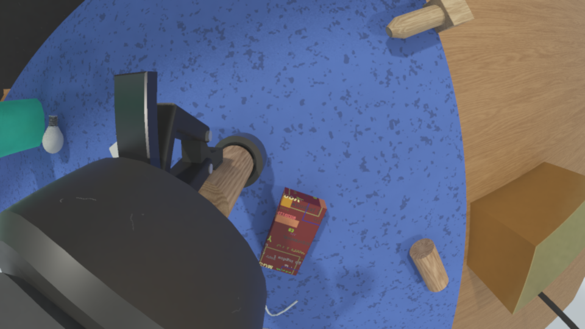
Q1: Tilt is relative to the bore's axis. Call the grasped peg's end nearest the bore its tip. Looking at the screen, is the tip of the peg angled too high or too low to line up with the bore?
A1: Too high
